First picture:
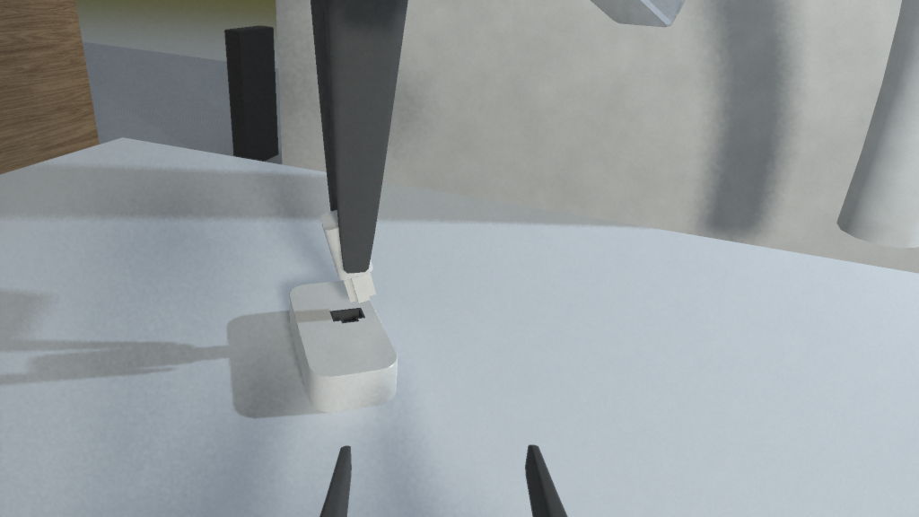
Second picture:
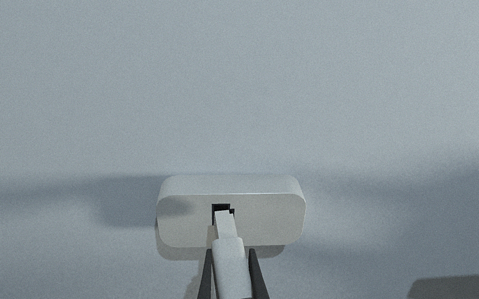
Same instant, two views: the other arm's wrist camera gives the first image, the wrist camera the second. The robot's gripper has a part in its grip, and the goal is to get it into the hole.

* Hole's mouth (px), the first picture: (347, 314)
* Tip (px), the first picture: (361, 294)
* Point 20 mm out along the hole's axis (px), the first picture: (347, 274)
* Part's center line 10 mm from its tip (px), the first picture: (356, 277)
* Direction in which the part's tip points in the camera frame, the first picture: [0.12, 0.78, 0.62]
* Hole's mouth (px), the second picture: (220, 214)
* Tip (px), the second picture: (221, 217)
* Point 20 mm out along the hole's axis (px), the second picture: (221, 243)
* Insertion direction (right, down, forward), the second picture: [-0.06, -0.49, 0.87]
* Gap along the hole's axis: 9.5 mm
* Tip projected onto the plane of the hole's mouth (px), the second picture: (220, 204)
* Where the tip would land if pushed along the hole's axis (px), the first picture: (361, 312)

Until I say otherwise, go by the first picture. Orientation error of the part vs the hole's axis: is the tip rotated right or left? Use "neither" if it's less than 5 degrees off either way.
Right

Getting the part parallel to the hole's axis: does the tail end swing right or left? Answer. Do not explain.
Right

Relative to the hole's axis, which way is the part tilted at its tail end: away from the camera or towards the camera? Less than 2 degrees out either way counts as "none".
Towards

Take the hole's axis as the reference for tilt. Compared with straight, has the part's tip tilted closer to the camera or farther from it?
Farther from the camera.

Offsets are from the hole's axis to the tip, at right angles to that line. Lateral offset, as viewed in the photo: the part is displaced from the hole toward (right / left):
Right

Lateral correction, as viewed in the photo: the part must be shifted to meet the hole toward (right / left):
Left

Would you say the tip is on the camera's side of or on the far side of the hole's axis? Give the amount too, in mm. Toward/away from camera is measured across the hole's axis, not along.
Far side, 1.4 mm

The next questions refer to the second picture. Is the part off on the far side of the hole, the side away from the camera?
No

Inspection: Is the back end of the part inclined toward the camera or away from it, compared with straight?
The back end is inclined 16° away from the camera.

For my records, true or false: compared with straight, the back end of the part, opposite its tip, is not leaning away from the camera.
False
